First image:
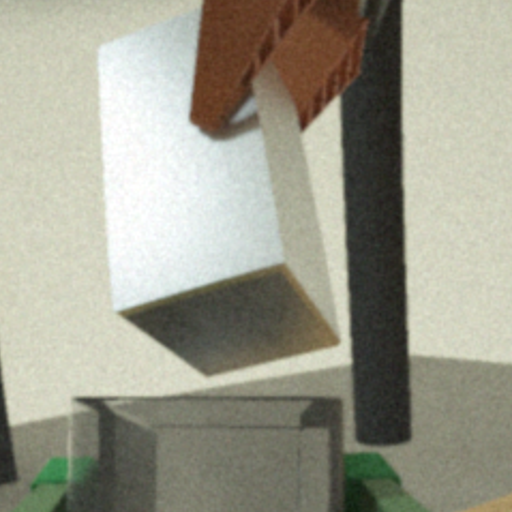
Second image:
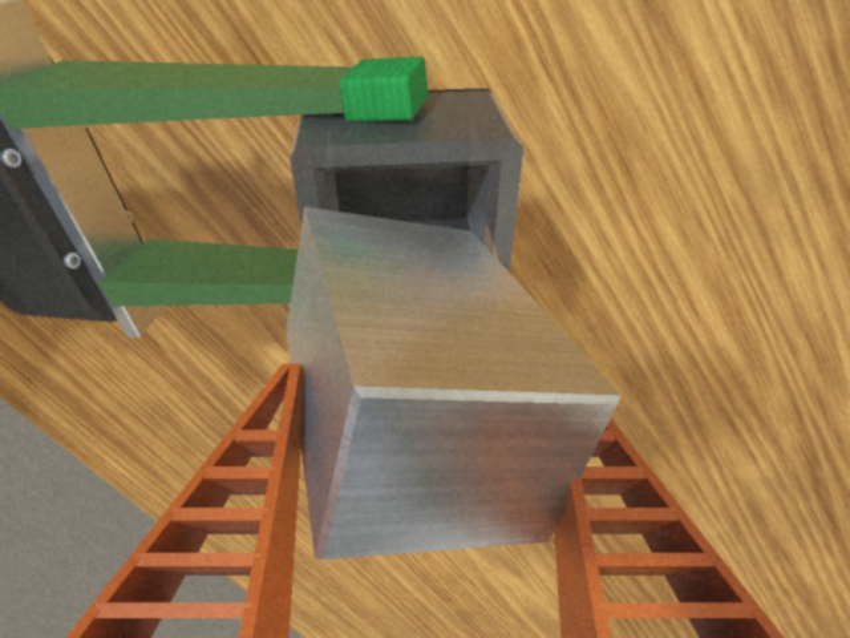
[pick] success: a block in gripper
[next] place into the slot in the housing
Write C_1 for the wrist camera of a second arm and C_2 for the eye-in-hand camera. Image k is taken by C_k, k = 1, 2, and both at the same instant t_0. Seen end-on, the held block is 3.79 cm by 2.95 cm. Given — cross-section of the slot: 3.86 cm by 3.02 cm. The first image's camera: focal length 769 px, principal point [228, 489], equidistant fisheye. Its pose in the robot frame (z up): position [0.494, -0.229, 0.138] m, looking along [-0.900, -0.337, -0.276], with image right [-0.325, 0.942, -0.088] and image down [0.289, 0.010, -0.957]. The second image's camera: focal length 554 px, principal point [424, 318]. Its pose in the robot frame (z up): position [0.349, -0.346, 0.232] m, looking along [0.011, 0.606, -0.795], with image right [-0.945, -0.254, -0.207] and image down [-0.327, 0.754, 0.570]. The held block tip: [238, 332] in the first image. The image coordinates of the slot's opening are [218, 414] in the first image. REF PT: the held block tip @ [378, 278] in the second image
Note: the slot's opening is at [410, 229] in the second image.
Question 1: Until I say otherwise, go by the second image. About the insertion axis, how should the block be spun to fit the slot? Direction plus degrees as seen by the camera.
CCW 16°
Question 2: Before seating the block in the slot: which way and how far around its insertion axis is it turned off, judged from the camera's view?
clockwise 16°
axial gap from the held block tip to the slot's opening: 14.0 mm
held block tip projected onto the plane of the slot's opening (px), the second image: [376, 245]
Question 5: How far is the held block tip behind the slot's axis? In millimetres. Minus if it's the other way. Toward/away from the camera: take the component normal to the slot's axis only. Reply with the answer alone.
3.8
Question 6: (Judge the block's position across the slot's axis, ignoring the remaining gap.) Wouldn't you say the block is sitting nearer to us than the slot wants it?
No
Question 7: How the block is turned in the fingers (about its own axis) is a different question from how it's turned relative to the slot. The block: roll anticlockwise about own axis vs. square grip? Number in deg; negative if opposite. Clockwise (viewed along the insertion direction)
-14
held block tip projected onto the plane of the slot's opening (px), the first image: [237, 409]
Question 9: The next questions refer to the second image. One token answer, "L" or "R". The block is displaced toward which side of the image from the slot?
L
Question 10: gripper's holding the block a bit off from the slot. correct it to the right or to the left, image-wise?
to the right
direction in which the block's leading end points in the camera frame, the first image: [0.12, 0.97, -0.21]
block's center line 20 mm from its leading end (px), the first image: [225, 236]
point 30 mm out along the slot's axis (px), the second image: [420, 305]
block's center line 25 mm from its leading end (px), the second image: [404, 335]
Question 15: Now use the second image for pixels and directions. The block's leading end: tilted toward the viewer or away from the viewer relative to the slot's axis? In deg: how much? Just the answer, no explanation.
8 deg away
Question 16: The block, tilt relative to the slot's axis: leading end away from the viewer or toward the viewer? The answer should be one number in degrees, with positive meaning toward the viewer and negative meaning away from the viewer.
-8
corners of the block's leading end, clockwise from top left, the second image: [308, 210], [465, 232], [435, 334], [290, 324]
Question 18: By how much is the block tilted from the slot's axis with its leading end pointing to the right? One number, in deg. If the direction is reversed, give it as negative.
-11
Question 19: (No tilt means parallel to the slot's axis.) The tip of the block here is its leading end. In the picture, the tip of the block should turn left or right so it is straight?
right
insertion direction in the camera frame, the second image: [-0.09, -0.64, 0.76]
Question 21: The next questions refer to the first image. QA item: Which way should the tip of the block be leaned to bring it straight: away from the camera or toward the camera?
The tip should be leaned 11° away from the camera.
